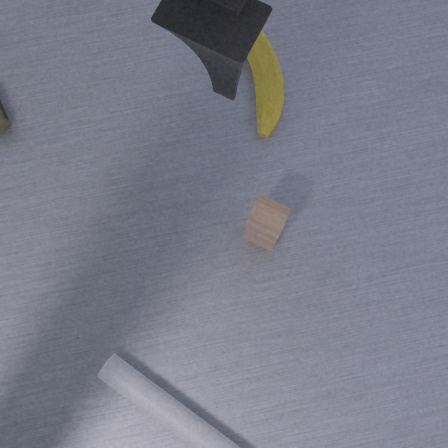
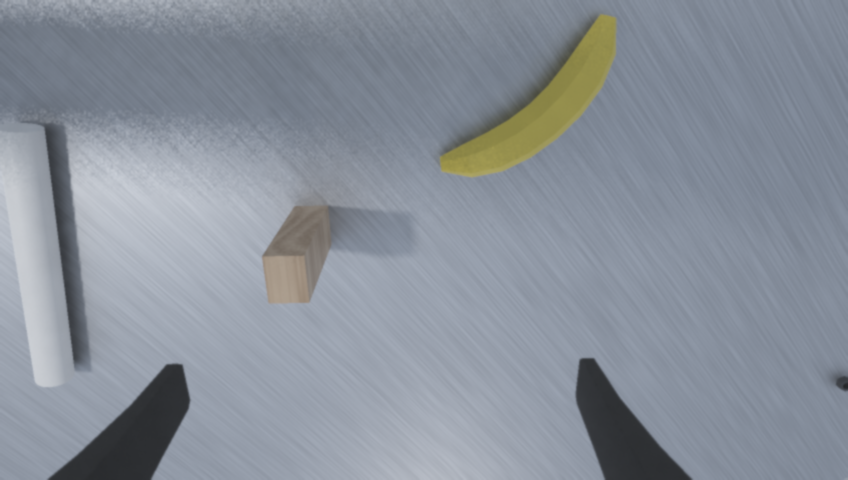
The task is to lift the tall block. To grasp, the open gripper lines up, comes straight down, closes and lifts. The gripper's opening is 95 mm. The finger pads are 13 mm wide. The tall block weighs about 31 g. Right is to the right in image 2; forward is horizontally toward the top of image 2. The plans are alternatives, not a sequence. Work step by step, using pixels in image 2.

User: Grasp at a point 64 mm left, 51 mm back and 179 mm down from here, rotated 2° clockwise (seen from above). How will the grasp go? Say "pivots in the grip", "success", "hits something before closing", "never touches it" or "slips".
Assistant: Open fingertips: [211, 259] and [375, 262]
Their height above the table: 53 mm
Way in: clear.
The fingers overlap it by 28 mm from their tips.
Width at the pads: 22 mm
Once gripped, the pads press on it head-on.
Weight: about 31 g
Center of mass: [301, 249], 2 mm horizontally from the middle of where it's gripped
The pads can hold that.
Answer: success

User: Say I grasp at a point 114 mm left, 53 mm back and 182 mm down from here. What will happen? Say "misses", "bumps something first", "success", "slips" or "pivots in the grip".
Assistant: Open fingertips: [130, 263] and [291, 261]
Their height above the table: 51 mm
Way in: a finger hits the tall block at [280, 293].
Answer: bumps something first

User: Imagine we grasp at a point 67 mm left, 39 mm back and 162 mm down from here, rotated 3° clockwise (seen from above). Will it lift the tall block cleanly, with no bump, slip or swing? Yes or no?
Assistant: Open fingertips: [191, 251] and [366, 258]
Their height above the table: 71 mm
Way in: clear.
The fingers overlap it by 10 mm from their tips.
Width at the pads: 22 mm
Once gripped, the pads press on it head-on.
Weight: about 31 g
Center of mass: [301, 249], 10 mm horizontally from the middle of where it's gripped
The pads can hold that.
Answer: Yes

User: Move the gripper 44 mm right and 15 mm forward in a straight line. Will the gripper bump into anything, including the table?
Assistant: Path of the gripper's tip: [382, 379] to [569, 327]
Height above the table: 232 mm to 232 mm
Nothing is in the way.
Answer: No

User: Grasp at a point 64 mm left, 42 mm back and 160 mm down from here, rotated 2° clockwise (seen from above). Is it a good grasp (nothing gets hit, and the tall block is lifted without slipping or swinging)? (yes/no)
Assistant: Open fingertips: [197, 259] and [371, 261]
Their height above the table: 72 mm
Way in: clear.
The fingers overlap it by 9 mm from their tips.
Width at the pads: 22 mm
Once gripped, the pads press on it head-on.
Weight: about 31 g
Center of mass: [301, 249], 9 mm horizontally from the middle of where it's gripped
The pads can hold that.
Answer: yes

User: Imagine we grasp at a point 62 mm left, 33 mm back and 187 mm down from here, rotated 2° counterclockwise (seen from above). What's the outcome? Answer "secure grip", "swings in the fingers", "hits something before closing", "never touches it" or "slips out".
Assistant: Open fingertips: [216, 231] and [378, 223]
Their height above the table: 45 mm
Way in: clear.
The fingers overlap it by 36 mm from their tips.
Width at the pads: 22 mm
Once gripped, the pads press on it head-on.
Weight: about 31 g
Center of mass: [301, 249], 13 mm horizontally from the middle of where it's gripped
The pads can hold that.
Answer: secure grip

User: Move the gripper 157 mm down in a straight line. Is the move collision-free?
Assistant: Path of the gripper's tip: [382, 379] to [401, 188]
Height above the table: 232 mm to 76 mm
Nothing is in the way.
Answer: Yes

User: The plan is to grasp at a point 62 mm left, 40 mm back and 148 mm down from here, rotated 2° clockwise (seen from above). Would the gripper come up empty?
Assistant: Open fingertips: [192, 266] and [374, 268]
Their height above the table: 84 mm
Way in: clear.
Between the pads: nothing. They close 3 mm short of it.
Answer: Yes
